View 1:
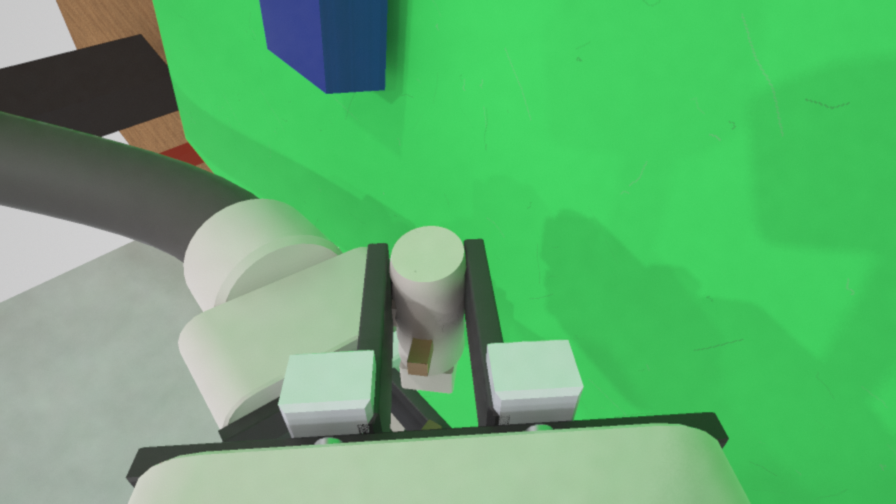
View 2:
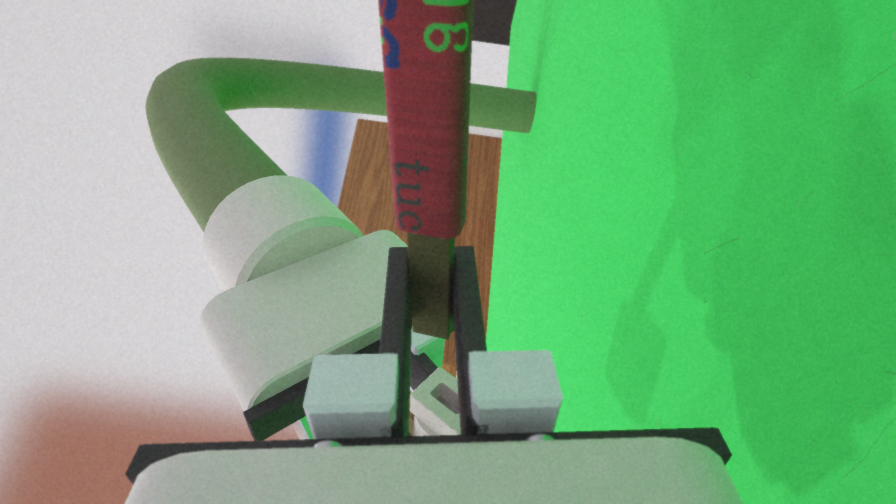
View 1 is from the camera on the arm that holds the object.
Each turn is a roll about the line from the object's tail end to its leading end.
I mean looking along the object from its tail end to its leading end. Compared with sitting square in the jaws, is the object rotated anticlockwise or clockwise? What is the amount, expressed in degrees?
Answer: clockwise, 11.7 degrees

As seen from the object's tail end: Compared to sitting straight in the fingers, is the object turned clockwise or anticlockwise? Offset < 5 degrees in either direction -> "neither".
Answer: clockwise

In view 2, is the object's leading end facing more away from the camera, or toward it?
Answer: toward
